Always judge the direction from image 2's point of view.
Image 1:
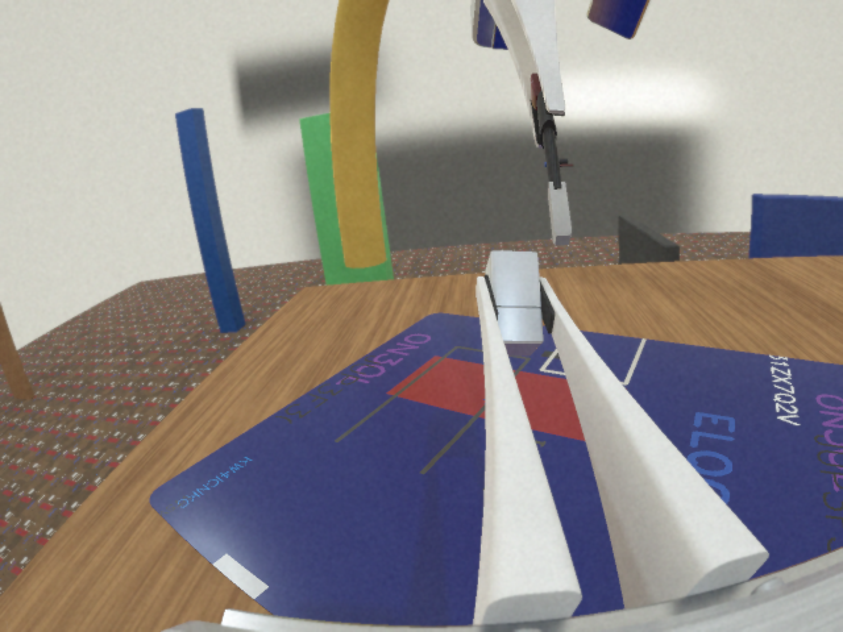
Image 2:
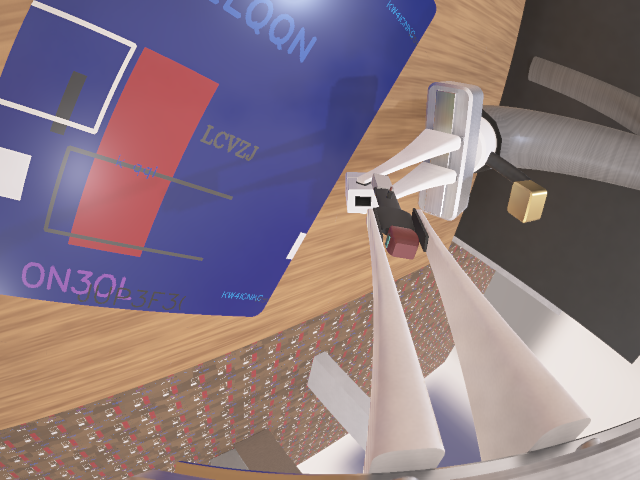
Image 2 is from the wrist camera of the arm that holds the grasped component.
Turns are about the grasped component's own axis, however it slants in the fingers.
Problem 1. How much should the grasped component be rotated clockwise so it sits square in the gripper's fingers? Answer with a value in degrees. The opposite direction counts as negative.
-10
